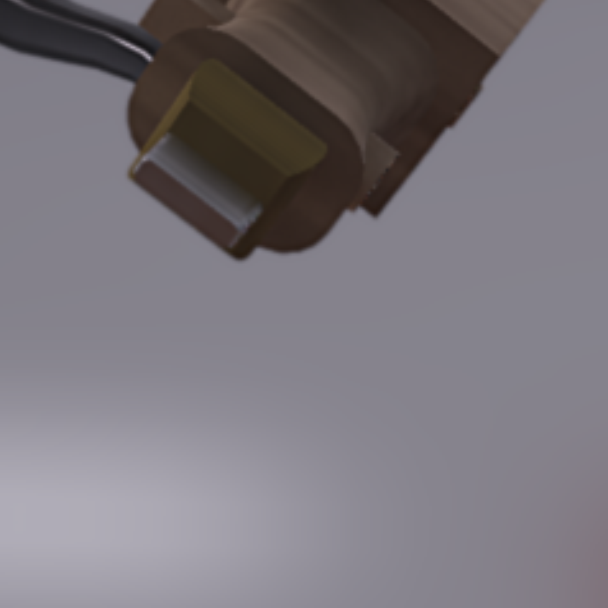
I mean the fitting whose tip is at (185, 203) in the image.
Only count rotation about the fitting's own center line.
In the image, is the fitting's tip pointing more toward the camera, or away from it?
toward

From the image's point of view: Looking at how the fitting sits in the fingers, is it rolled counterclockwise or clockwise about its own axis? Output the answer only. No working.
clockwise

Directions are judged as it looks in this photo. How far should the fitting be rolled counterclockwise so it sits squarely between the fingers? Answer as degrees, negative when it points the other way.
8
